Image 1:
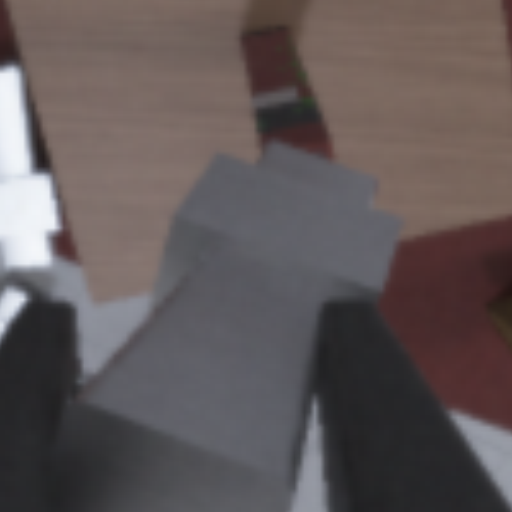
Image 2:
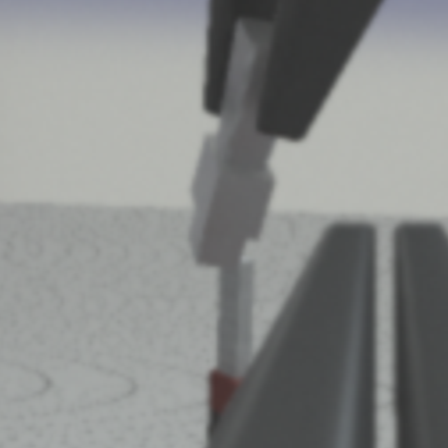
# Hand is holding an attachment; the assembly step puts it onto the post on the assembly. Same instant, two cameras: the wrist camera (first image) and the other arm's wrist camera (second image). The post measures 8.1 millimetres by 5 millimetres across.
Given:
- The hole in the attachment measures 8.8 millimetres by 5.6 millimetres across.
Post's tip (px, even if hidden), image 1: (322, 248)
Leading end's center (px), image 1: (312, 197)
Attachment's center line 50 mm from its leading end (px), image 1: (194, 440)
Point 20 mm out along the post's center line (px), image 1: (339, 316)
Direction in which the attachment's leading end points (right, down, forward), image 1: [0.29, -0.42, 0.86]
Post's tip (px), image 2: (237, 257)
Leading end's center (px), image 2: (212, 252)
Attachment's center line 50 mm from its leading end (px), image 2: (264, 70)
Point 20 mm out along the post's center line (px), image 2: (239, 181)
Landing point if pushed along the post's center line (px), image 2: (212, 262)
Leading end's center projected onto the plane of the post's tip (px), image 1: (310, 190)
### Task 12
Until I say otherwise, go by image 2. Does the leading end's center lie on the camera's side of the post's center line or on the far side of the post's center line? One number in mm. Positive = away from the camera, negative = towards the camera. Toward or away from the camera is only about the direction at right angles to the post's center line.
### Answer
-5.1
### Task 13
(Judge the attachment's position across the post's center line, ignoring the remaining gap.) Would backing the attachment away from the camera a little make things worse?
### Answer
No
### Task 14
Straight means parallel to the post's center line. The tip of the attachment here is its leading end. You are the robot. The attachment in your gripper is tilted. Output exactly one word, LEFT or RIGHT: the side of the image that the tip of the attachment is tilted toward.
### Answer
LEFT
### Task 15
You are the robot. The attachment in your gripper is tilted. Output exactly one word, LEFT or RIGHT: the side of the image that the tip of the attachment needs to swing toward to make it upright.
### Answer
RIGHT
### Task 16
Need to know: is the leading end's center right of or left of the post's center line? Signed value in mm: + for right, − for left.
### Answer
-6.2
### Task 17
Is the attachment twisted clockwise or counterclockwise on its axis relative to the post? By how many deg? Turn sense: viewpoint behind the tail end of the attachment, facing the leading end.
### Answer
Clockwise, 28.1°
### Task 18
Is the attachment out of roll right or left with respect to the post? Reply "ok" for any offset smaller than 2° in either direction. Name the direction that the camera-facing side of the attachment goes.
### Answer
Left
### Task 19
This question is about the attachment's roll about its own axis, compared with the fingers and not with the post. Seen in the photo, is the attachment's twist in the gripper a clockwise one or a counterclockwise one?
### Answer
It's a clockwise twist.
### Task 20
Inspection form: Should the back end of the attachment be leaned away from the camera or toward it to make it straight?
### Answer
The back end should be leaned 12.4° away from the camera.
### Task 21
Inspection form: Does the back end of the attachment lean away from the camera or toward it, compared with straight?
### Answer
The back end leans 12.4° toward the camera.
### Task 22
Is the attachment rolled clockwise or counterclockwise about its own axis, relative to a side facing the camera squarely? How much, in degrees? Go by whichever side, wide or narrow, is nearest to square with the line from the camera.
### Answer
Can't tell exactly from this view: probably between 9.0° counterclockwise and 38.0° counterclockwise. A closer look or another angle would help.
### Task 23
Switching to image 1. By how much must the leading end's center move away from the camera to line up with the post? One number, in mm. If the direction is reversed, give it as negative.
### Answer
8.0
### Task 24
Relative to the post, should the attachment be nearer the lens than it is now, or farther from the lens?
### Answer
Farther
